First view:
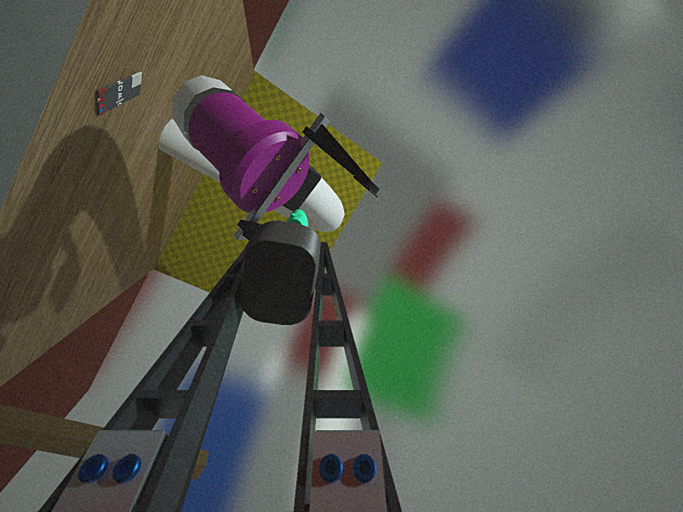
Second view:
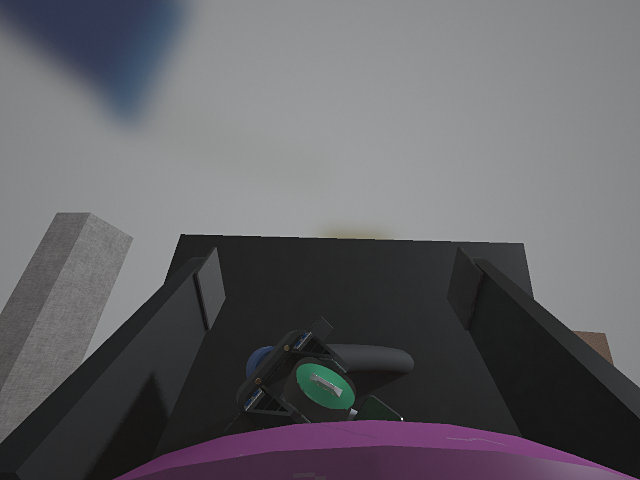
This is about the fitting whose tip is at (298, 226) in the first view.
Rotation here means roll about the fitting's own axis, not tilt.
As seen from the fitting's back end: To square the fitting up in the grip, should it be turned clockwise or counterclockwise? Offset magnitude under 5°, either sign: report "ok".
counterclockwise
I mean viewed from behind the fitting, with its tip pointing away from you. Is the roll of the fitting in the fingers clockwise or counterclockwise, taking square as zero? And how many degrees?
11.4° clockwise
